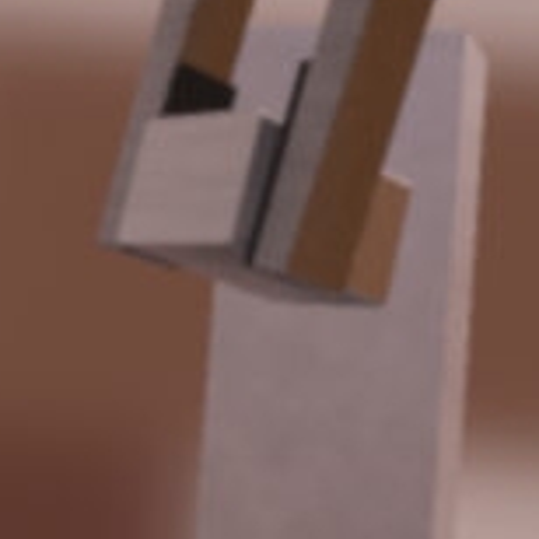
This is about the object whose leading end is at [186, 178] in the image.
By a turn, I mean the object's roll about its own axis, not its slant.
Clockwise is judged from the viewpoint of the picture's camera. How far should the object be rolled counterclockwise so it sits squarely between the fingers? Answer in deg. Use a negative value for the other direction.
-4.9
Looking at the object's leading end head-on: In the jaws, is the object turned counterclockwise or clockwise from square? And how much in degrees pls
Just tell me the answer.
4.9° counterclockwise
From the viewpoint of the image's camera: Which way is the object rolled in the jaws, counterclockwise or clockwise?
counterclockwise
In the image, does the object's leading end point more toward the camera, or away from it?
toward
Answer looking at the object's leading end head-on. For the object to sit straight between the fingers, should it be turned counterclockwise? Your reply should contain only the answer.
no
